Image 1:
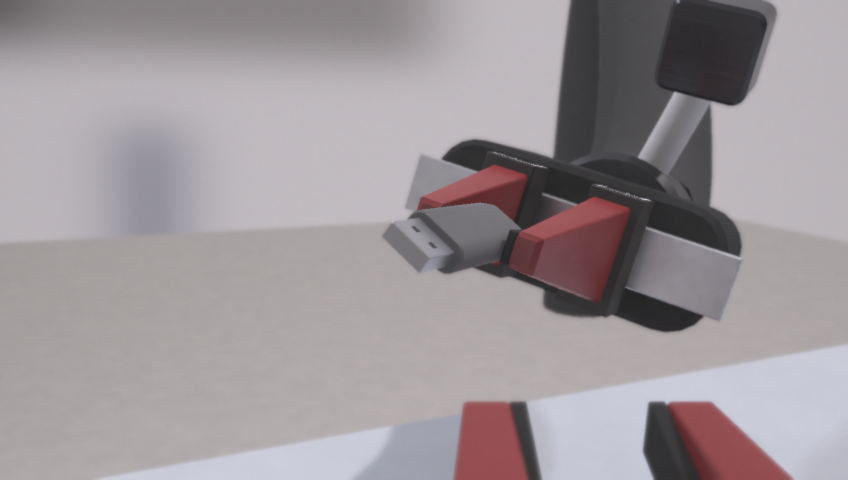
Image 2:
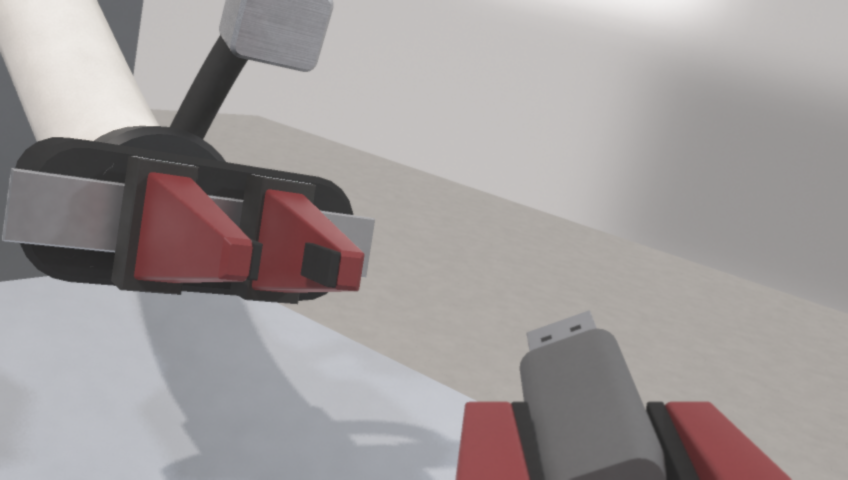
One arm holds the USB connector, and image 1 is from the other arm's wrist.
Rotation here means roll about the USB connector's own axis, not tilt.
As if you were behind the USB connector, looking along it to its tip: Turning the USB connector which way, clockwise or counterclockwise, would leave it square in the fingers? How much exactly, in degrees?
Clockwise, 22°
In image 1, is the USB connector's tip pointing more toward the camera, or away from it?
Toward
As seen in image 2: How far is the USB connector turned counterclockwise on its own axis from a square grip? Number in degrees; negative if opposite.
22
